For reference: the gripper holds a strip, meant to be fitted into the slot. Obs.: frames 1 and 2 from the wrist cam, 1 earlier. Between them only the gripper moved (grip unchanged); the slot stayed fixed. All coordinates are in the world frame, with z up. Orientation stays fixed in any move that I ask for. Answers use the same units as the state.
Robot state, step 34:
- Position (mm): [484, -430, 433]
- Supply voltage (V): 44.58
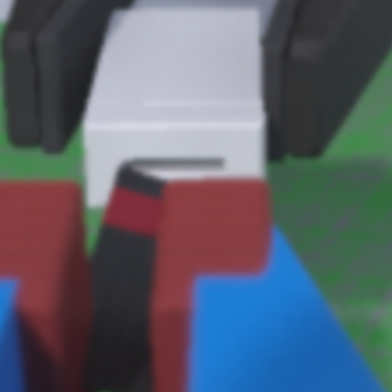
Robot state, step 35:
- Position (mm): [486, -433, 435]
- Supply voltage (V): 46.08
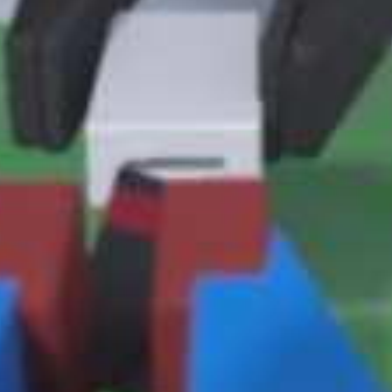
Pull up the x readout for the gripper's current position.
486 mm

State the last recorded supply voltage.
46.08 V

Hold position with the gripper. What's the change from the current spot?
[0, 0, 0]

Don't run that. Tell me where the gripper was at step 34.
[484, -430, 433]
